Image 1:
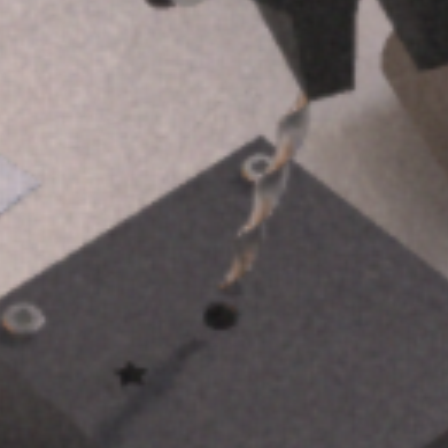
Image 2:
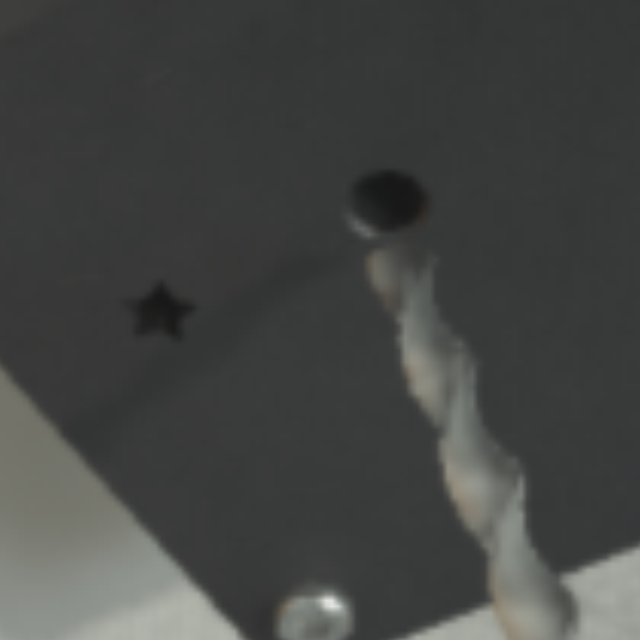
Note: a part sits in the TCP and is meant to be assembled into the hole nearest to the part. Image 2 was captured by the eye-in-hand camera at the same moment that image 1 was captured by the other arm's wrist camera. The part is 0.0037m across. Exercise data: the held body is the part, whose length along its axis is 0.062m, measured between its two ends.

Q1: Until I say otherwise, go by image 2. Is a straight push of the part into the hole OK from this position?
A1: Not yet. Tilt the part's back end 13° left, pivoting on its leading end. Shift the part 0.07 cm left. Then push it straight in.
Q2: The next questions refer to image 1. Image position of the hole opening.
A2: [219, 315]
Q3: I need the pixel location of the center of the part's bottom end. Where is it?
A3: [228, 291]
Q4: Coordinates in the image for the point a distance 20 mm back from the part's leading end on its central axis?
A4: [275, 171]
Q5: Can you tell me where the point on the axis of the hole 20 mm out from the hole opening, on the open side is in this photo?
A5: [231, 202]
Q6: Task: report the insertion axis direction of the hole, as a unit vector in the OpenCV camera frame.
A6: [-0.02, 0.65, 0.76]
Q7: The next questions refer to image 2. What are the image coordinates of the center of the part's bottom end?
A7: [398, 257]
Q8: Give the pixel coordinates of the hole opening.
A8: [386, 205]
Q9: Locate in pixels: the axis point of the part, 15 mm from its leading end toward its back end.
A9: [464, 424]
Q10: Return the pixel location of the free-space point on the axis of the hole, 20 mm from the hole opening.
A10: [383, 436]
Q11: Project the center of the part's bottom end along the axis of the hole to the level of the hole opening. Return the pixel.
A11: [399, 209]
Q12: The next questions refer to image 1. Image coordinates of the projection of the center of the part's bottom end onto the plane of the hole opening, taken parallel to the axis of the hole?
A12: [225, 316]
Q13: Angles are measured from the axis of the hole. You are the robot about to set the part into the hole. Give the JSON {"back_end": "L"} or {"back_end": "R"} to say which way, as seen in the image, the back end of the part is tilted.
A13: {"back_end": "R"}
